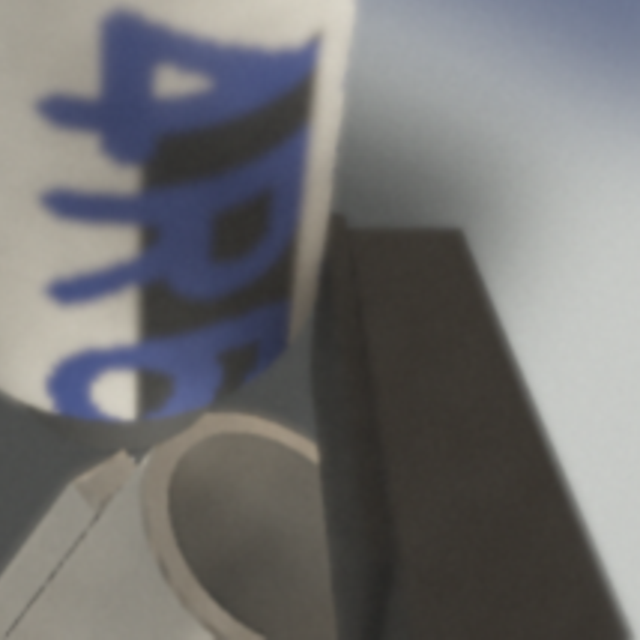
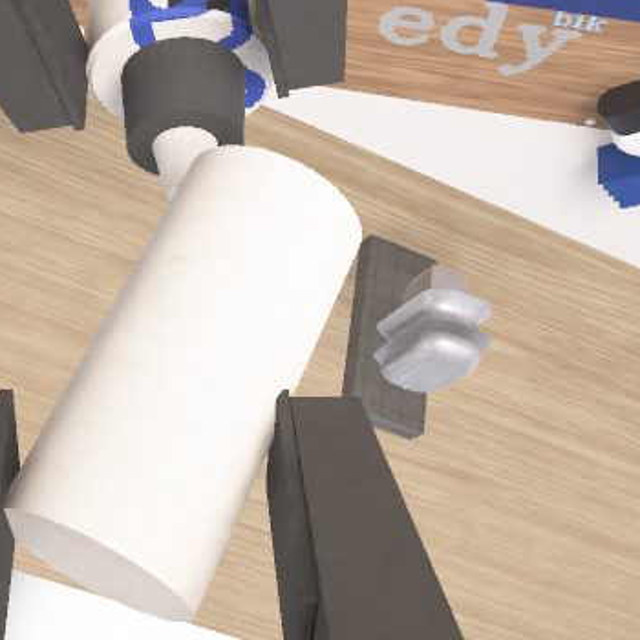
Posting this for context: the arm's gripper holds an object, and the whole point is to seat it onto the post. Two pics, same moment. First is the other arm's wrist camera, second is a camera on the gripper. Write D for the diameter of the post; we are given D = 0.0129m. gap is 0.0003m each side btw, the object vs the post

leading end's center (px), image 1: (276, 536)
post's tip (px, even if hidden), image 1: (117, 415)
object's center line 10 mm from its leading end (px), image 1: (193, 631)
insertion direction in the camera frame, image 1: [0.00, -0.75, -0.67]
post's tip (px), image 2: (186, 195)
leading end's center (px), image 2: (274, 205)
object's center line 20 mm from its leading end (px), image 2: (178, 395)
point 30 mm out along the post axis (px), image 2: (194, 501)
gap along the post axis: 5.2 mm
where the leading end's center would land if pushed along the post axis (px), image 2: (270, 157)
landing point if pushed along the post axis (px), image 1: (282, 484)
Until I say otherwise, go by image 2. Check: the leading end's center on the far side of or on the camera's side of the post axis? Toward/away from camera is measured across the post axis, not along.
camera's side
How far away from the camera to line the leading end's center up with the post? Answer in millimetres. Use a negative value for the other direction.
5.6
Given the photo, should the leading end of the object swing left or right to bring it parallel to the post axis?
left
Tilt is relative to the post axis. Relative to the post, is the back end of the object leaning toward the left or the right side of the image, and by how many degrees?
Toward the left side, 26 degrees
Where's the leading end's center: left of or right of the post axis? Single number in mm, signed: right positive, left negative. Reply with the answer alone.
8.0
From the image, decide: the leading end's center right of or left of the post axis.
right
